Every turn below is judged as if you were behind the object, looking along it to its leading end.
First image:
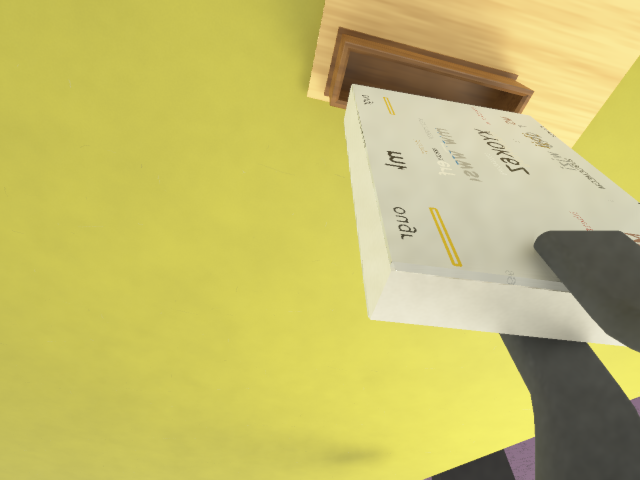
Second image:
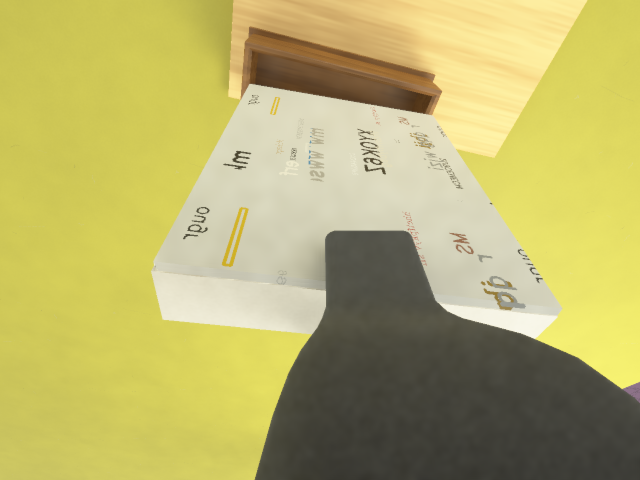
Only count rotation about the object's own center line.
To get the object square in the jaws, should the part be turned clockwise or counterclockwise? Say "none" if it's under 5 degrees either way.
counterclockwise

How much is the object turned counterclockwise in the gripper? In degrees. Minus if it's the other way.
-9
